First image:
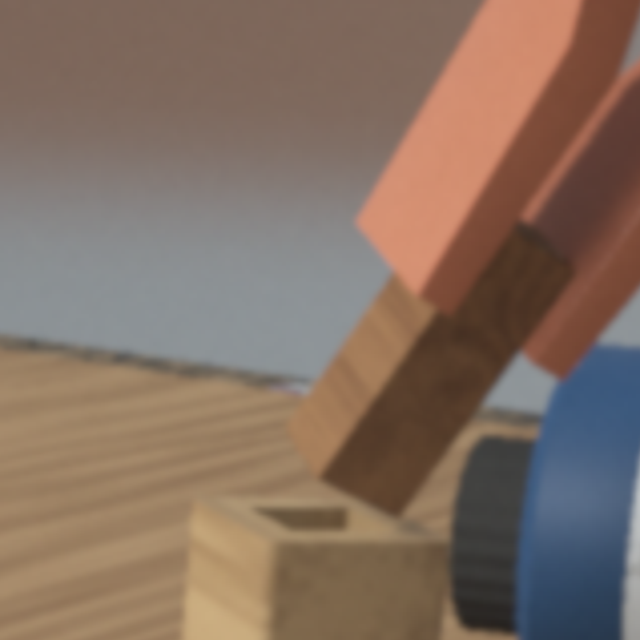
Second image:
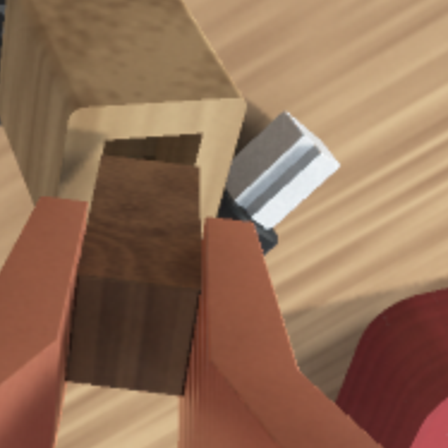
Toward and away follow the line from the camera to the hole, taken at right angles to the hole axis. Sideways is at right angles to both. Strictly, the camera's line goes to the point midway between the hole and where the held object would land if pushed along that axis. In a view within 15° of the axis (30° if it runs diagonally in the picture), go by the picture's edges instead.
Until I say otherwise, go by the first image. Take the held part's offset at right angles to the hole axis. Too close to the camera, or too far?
Too far.
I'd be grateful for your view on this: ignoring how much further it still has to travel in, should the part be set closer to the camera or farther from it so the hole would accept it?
closer
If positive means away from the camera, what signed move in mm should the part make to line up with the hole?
-1 mm
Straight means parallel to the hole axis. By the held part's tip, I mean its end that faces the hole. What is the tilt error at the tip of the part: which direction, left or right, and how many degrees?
Left, 28.7°
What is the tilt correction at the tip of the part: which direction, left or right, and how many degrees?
Right, 28.7°
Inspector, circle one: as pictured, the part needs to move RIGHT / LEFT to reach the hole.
Left
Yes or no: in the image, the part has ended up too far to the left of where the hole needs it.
No
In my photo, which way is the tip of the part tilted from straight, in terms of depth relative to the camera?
Away from the camera
